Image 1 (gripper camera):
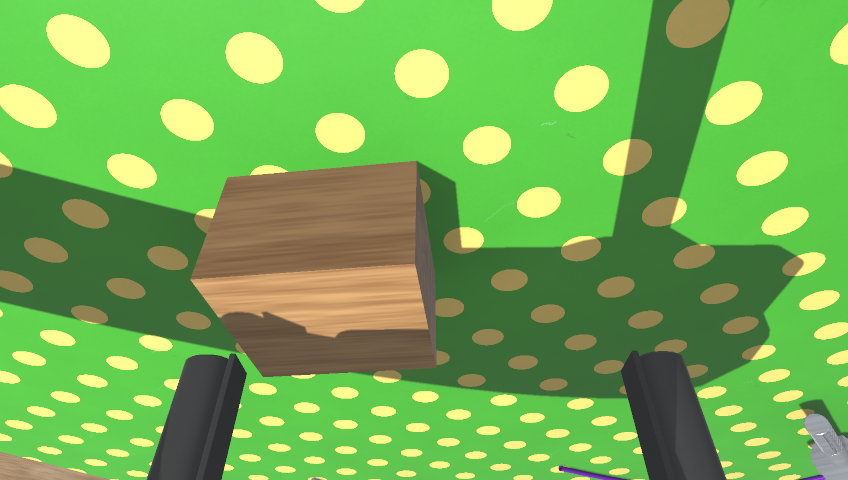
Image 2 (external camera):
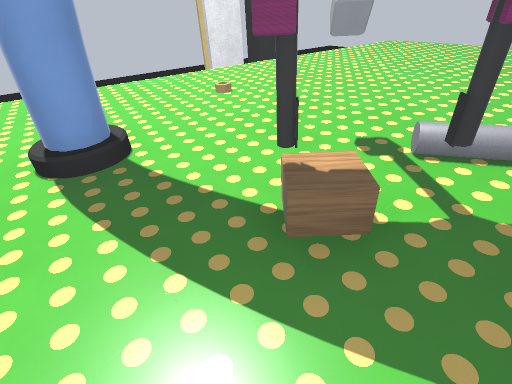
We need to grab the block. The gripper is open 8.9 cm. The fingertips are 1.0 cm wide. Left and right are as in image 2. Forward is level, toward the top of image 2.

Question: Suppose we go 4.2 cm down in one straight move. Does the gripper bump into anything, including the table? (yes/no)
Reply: yes
